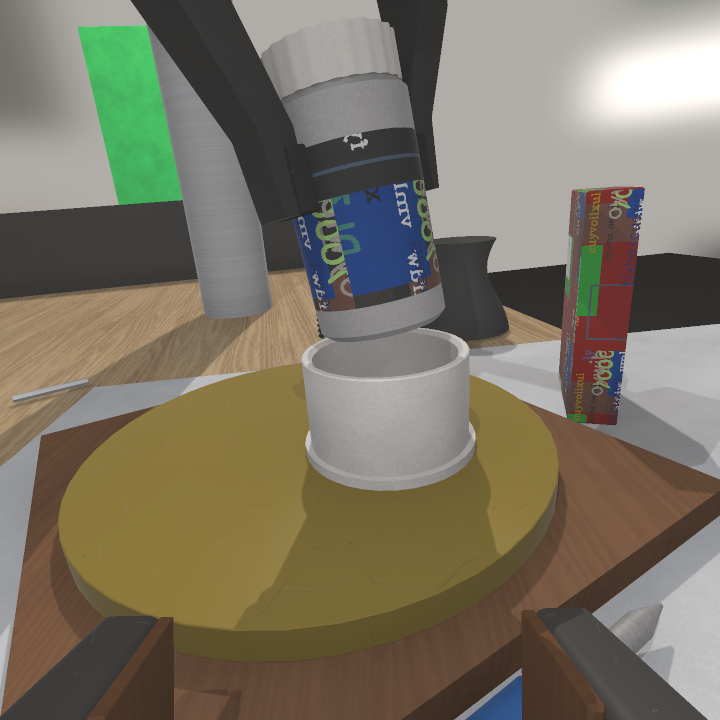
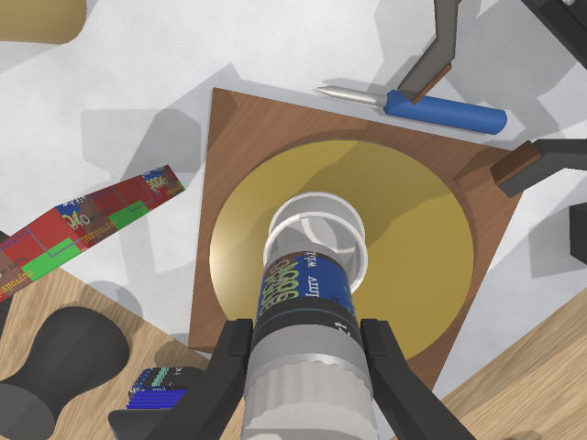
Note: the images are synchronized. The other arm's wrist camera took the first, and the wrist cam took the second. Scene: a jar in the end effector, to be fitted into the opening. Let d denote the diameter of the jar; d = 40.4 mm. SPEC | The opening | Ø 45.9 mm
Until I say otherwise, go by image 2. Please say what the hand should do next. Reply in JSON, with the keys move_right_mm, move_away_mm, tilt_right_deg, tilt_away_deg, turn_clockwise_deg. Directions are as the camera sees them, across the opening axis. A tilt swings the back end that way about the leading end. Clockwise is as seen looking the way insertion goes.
{"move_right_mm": 4.3, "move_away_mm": -4.7, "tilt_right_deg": -5, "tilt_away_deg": -7, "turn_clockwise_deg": 0}
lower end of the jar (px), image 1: (383, 323)
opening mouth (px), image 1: (384, 348)
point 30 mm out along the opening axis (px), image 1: (378, 251)
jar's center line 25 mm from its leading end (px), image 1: (367, 246)
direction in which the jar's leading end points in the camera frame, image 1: [0.22, 0.94, 0.28]
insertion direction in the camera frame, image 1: [0.07, 0.94, 0.33]
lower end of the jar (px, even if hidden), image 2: (304, 275)
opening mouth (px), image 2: (314, 261)
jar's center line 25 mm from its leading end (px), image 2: (305, 311)
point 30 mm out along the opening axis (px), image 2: (312, 294)
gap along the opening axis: 6.4 mm
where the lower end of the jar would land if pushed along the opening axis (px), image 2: (305, 269)
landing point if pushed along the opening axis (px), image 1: (384, 342)
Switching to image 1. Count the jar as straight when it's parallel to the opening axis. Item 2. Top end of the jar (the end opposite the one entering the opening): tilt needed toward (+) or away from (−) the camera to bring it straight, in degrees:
3°
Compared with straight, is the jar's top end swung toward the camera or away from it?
The top end is swung away from the camera.
